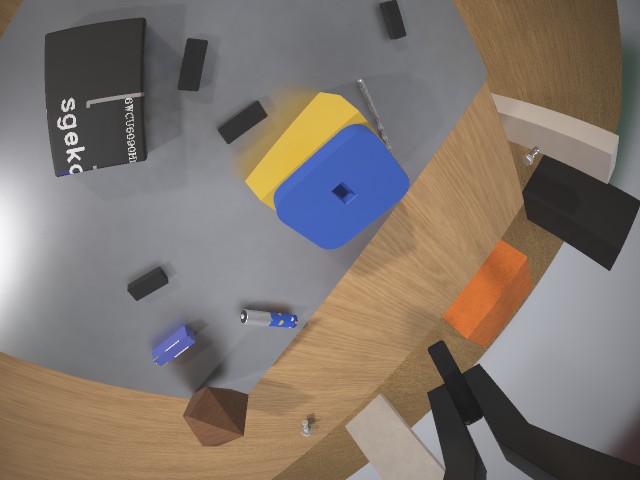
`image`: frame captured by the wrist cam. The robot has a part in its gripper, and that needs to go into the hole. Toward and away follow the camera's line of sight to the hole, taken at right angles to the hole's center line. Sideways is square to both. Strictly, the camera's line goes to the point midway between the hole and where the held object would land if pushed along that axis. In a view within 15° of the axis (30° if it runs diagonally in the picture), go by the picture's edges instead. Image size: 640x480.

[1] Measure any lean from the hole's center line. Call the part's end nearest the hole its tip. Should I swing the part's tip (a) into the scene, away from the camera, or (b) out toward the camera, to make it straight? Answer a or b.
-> a
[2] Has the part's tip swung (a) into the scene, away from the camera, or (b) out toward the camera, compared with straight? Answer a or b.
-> b
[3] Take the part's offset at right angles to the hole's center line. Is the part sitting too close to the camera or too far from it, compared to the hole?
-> Too close
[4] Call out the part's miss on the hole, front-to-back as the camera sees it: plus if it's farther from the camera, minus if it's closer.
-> -5 mm
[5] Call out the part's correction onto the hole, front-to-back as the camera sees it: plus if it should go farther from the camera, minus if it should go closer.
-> +5 mm
